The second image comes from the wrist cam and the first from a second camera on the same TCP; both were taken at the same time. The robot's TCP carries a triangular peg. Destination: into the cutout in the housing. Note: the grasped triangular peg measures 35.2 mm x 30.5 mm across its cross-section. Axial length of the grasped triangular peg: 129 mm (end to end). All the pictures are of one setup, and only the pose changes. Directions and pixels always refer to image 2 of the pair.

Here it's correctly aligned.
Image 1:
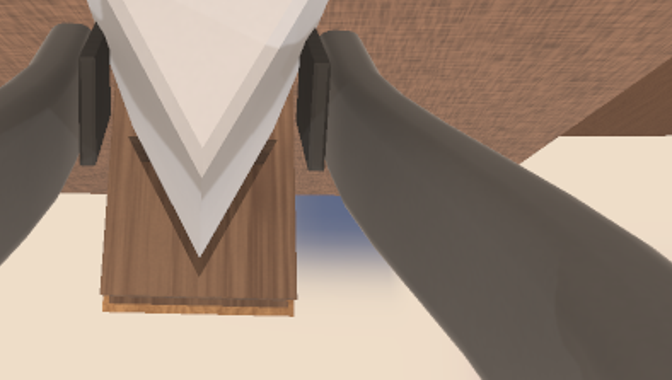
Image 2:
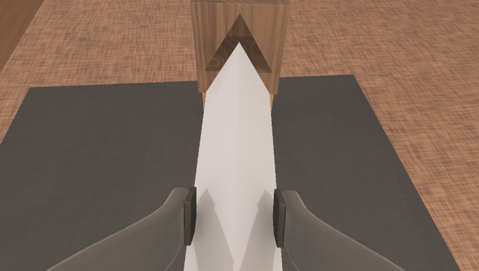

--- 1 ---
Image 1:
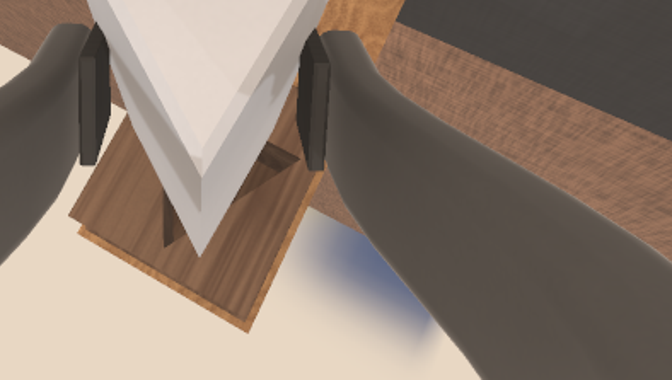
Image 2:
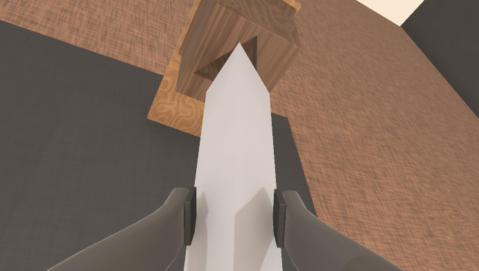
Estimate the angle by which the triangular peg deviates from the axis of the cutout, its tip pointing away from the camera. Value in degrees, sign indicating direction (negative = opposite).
-1.6

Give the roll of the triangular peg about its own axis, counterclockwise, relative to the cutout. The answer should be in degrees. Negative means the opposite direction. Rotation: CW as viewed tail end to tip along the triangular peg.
26.9

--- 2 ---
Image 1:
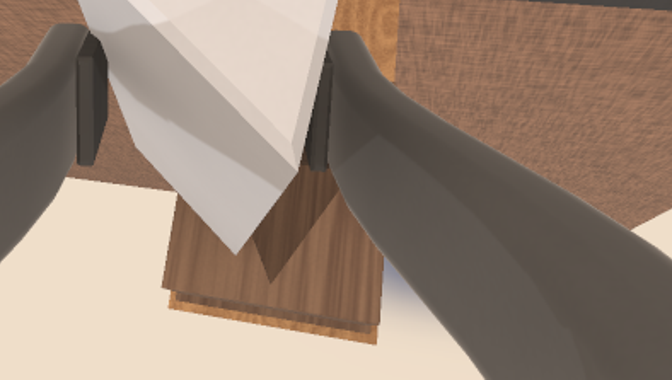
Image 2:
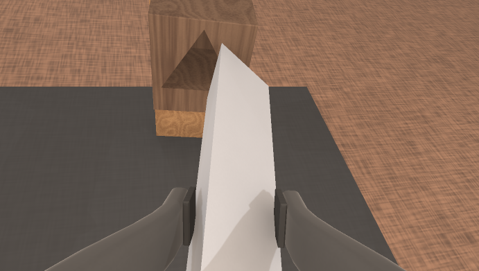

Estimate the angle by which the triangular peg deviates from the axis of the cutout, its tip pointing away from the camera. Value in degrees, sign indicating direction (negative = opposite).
1.2

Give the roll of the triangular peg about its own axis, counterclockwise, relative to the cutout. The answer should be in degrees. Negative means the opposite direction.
23.2

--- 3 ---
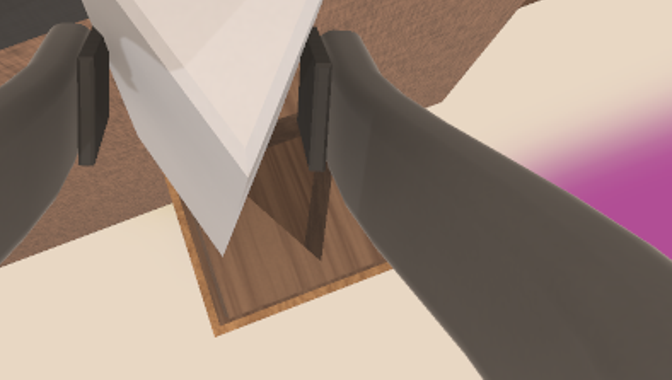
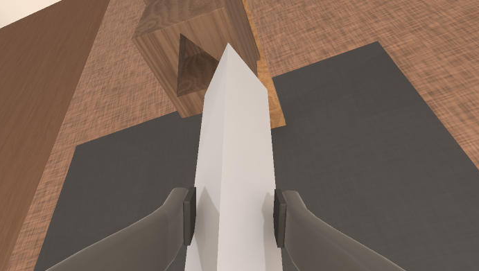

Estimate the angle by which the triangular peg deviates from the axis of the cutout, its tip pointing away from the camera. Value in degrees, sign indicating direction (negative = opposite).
0.1

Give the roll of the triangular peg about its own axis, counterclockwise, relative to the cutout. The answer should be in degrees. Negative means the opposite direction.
-12.4

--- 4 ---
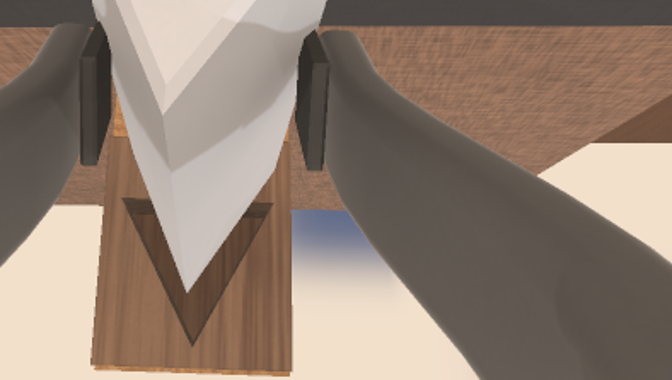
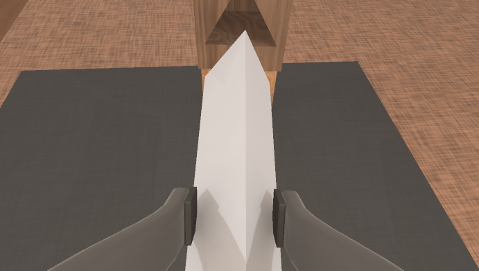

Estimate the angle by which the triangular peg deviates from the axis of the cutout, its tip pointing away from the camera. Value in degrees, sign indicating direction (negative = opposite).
-5.8

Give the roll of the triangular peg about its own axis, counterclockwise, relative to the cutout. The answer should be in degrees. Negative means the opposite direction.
-5.1
